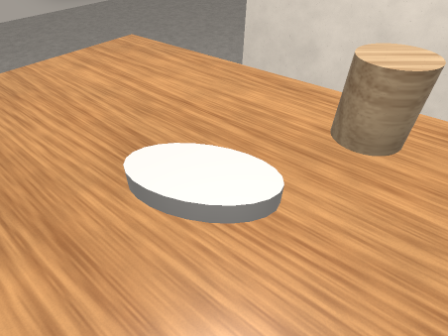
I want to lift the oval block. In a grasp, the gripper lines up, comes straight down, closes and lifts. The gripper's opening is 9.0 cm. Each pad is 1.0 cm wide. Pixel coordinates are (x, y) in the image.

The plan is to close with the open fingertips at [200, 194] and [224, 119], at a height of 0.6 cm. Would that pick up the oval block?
No.
